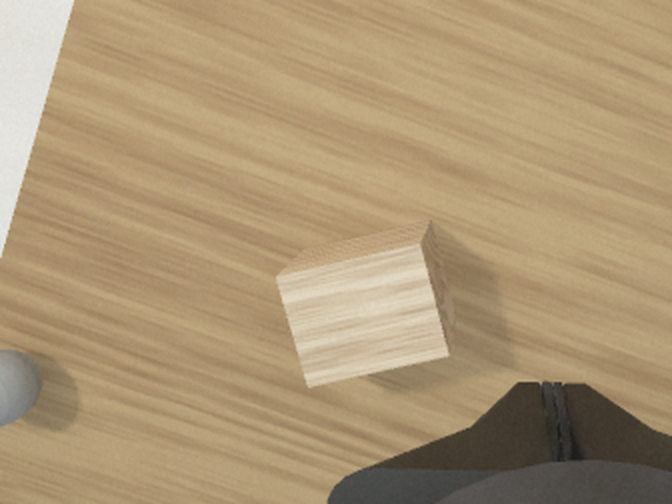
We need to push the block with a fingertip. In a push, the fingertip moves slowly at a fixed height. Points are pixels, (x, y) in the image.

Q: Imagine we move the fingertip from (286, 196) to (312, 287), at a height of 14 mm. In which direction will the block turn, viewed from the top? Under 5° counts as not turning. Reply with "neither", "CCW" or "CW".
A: CCW
